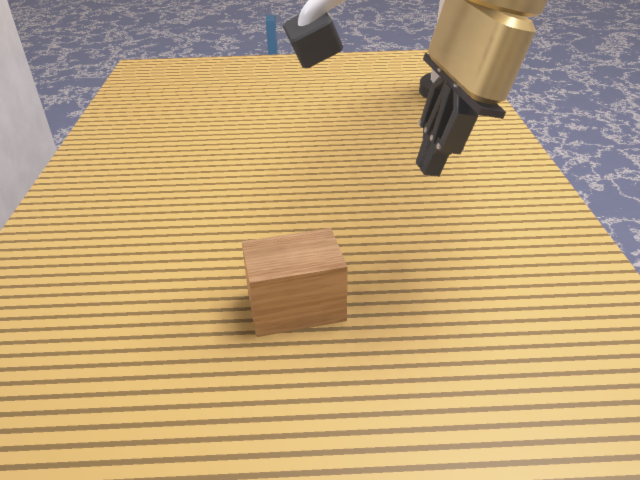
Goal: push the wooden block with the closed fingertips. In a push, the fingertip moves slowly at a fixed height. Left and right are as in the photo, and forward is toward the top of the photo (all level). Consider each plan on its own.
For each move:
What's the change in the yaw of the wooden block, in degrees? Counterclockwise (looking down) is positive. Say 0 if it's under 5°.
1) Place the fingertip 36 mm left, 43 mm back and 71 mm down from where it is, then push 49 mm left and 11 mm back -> -6
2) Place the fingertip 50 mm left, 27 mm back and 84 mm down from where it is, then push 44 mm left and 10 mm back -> 0
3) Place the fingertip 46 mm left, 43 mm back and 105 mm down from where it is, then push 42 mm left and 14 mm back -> -11
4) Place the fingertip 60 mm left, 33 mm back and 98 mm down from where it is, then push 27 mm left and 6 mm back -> 0
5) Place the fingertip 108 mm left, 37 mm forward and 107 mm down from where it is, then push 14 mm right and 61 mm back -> -41
